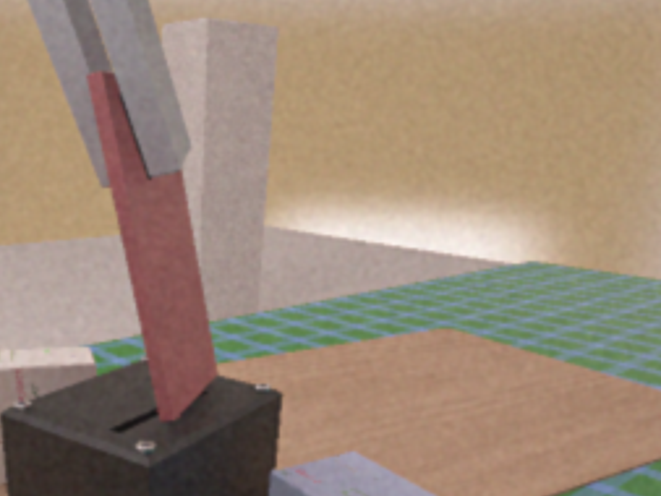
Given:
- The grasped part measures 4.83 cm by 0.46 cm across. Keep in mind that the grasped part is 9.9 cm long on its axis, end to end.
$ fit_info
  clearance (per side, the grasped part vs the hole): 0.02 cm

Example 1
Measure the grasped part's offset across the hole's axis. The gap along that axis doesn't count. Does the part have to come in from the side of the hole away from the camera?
Yes

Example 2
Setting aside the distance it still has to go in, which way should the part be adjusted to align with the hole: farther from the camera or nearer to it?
Nearer

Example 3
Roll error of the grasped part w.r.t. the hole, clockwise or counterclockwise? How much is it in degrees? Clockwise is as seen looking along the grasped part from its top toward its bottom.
Counterclockwise, 17°

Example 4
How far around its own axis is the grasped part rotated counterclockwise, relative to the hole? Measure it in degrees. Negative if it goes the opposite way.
17

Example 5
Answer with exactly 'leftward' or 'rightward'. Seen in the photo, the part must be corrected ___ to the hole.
leftward

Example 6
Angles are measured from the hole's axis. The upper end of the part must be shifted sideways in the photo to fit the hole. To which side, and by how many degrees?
Right, 12°

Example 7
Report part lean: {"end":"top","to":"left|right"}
{"end":"top","to":"left"}

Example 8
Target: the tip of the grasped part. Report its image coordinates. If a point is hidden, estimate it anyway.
(191, 395)

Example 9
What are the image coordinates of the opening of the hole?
(161, 409)

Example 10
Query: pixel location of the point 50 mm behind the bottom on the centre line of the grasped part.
(162, 247)

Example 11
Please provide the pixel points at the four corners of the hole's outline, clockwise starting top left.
(107, 429), (197, 389), (209, 392), (119, 433)

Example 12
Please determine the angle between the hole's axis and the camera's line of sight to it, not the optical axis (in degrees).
69°

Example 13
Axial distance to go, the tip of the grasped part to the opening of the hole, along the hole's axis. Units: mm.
1.8 mm

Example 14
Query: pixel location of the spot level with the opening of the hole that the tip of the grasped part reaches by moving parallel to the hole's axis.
(191, 400)

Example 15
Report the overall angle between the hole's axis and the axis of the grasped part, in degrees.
13°
